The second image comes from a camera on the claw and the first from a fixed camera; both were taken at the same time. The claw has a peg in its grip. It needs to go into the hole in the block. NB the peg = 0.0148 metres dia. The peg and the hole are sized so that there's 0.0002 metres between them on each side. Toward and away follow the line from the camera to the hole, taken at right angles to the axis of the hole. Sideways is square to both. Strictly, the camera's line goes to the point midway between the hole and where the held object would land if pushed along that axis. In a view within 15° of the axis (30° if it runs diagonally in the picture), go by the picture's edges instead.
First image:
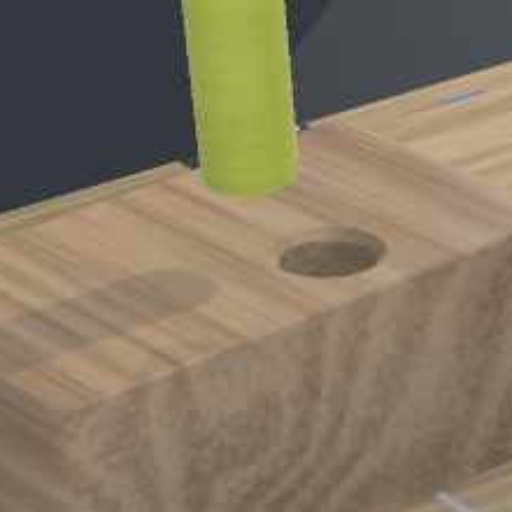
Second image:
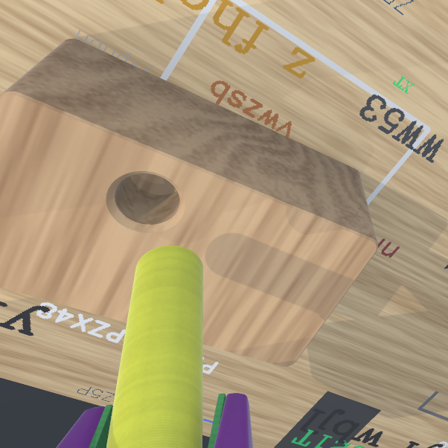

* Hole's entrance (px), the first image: [327, 252]
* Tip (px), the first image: [250, 172]
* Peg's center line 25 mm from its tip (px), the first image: [235, 21]
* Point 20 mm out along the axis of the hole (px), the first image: [323, 130]
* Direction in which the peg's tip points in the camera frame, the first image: [0.12, 0.80, 0.59]
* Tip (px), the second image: [169, 270]
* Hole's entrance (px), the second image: [146, 203]
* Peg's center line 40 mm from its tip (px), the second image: [157, 422]
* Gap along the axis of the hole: 15.0 mm
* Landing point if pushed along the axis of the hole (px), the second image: [180, 232]
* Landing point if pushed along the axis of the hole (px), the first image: [253, 262]
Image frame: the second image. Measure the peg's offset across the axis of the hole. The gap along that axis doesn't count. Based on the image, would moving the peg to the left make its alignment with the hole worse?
No
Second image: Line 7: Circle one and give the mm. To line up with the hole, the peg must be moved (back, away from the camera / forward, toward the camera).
Forward, toward the camera, 6.3 mm
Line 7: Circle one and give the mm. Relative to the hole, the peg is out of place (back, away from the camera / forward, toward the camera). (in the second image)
Back, away from the camera, 6.3 mm
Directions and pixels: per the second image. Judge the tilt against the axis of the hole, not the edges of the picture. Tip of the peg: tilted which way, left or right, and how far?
6° to the left
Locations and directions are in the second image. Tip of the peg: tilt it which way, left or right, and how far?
6° to the right
